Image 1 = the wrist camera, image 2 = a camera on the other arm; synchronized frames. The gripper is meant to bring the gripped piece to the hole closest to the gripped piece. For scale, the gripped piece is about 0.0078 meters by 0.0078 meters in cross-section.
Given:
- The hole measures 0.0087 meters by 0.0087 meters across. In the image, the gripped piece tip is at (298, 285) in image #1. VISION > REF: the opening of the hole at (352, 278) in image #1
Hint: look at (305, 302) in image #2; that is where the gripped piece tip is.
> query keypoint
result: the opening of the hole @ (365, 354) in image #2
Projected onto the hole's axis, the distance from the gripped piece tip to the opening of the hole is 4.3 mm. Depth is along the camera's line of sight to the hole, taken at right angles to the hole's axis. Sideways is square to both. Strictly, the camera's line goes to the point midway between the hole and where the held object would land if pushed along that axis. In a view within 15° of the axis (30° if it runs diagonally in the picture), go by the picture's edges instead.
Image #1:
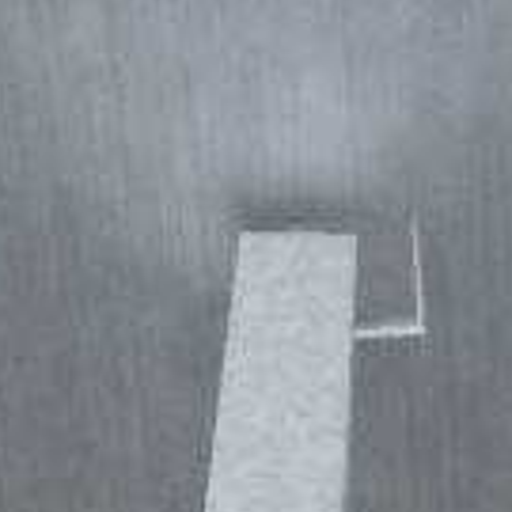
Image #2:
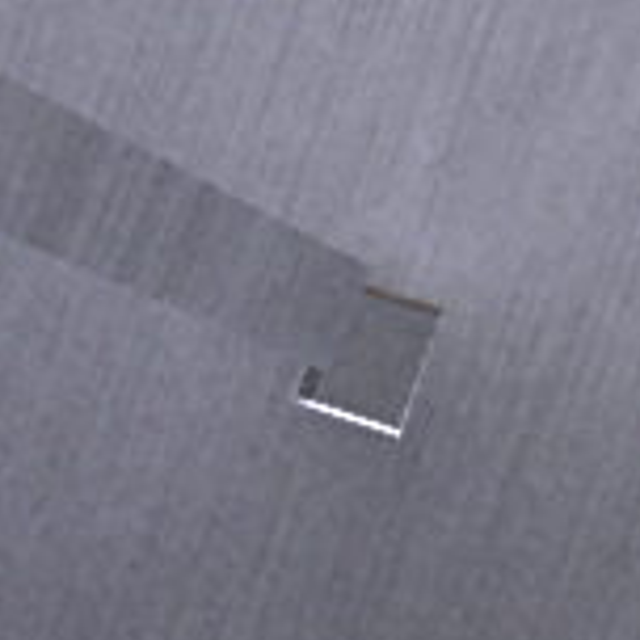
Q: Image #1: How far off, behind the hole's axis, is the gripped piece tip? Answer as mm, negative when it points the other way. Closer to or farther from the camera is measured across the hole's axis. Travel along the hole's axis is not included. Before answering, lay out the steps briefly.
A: Image #1: tip at (298, 285), hole at (352, 278)
Image #2: tip at (305, 302), hole at (365, 354)
Let g be the gap along the axis, d the offset away from image #1's camera, and s the offset to the right in image #1
s ≈ -3.7 mm
In image #1 it looks 0.4 mm out along the axis: 0.45 g + 0.89 d + 0.02 s = 0.4
In image #2 it looks -1.5 mm across the axis (down is positive): 1.0 d - 0.05 s = -1.5
Solving: g = 4.4 mm, d = -1.7 mm
Answer: -1.7

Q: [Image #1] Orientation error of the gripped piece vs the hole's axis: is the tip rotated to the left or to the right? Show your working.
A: Tip at (298, 285)
20 mm back along its center line: (285, 433)
If it were straight, that would be at (297, 431)
The difference has a component of 11.7 px to the left
At about 16.03 px/mm, that's 11.7 / 16.03 = 0.7 mm
Its tail end leans asin(0.7 / 20) = 2° that way, so its tip points to the right
Answer: right

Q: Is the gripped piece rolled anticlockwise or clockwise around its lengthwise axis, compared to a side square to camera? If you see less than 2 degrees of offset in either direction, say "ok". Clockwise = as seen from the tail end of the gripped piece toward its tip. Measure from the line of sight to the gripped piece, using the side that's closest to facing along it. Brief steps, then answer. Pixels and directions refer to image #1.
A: Across its tip, its midline runs from (241, 284) to (355, 286)
Square to the camera, that would run from (241, 280) to (355, 290)
So it's rolled about 5° anticlockwise
Answer: anticlockwise

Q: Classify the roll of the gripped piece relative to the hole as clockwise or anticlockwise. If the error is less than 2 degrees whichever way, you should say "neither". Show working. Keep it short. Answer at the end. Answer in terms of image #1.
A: Across its tip, its midline runs from (241, 284) to (355, 286)
Matched to the hole, that would run from (241, 288) to (355, 282)
So it's rolled about 4° clockwise
Answer: clockwise
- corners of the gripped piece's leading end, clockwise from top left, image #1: (240, 232), (356, 234), (355, 336), (242, 334)
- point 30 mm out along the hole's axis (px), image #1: (358, 501)
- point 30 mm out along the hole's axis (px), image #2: (154, 254)
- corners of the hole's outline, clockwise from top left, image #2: (334, 280), (438, 311), (396, 429), (294, 395)
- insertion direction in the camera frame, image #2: [0.47, 0.08, 0.88]
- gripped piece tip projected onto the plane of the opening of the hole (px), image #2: (332, 315)
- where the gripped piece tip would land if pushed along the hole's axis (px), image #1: (298, 257)

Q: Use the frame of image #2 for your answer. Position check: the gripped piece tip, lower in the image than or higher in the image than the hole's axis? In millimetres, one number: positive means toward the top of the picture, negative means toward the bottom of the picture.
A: 1.4
